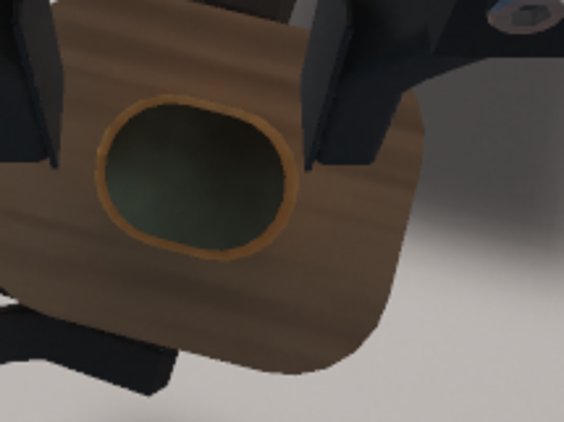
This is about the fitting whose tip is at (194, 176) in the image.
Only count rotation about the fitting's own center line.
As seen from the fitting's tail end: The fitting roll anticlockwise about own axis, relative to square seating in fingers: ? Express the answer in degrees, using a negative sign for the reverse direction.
-4

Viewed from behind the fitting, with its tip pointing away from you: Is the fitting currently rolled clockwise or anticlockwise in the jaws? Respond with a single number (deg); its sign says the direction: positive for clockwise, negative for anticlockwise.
4

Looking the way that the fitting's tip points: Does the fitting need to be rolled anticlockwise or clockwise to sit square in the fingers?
Anticlockwise
